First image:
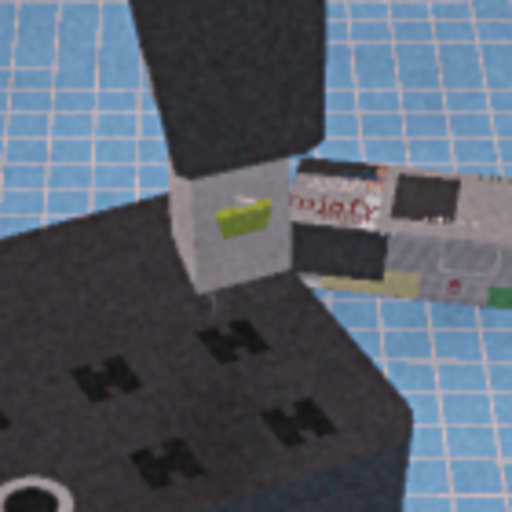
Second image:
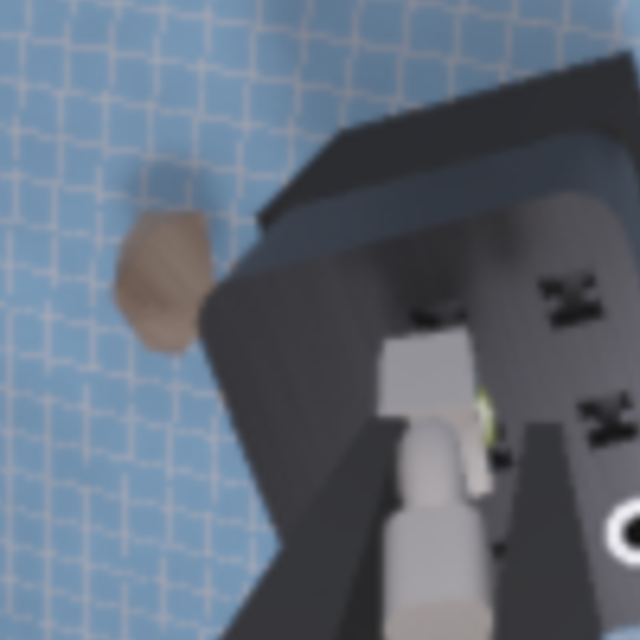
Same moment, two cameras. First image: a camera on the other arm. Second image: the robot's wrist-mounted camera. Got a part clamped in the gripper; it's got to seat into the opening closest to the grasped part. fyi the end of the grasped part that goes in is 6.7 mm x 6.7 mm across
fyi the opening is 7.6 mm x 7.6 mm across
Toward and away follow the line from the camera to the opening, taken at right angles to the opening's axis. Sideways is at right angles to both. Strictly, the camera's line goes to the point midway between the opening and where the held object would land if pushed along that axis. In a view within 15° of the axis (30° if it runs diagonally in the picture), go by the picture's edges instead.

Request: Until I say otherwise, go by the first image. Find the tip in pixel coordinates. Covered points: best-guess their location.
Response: (232, 289)
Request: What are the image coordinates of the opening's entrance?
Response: (233, 340)
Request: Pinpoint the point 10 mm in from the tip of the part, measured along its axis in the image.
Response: (230, 232)
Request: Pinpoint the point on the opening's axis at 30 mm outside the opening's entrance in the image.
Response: (241, 137)
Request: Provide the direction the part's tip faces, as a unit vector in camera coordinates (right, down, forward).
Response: [0.08, 0.50, 0.86]
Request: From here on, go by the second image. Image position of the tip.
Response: (432, 354)
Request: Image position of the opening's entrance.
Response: (442, 331)
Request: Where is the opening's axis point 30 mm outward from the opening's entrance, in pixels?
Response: (404, 420)
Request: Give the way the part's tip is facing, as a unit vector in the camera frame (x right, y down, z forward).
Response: [-0.15, -0.36, 0.92]
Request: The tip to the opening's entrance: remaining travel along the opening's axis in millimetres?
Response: 8.0 mm
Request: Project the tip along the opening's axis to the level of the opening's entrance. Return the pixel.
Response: (441, 333)
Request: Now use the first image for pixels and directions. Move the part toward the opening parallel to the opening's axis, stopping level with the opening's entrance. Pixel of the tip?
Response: (230, 340)
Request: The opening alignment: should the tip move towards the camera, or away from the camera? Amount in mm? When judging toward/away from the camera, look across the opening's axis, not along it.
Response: 0.1 mm towards
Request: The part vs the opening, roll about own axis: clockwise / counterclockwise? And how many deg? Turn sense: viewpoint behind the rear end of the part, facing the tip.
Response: Hard to tell from this view: somewhere between 30.0° clockwise and 3.0° clockwise. I'd look again from closer, or from another side.
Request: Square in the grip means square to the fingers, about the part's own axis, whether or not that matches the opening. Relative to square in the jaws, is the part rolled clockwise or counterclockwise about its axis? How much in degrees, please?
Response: Hard to tell from this view: probably between 2.0° counterclockwise and 30.0° counterclockwise. A closer look or another angle would help.
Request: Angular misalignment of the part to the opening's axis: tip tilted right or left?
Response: Right
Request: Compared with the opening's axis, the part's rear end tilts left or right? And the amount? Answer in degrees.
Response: 3.2° left
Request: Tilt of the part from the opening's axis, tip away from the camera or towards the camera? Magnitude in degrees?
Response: 10.9° away
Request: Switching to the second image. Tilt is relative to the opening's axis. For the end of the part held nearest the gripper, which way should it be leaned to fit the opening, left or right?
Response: left
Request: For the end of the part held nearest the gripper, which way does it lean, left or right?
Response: right
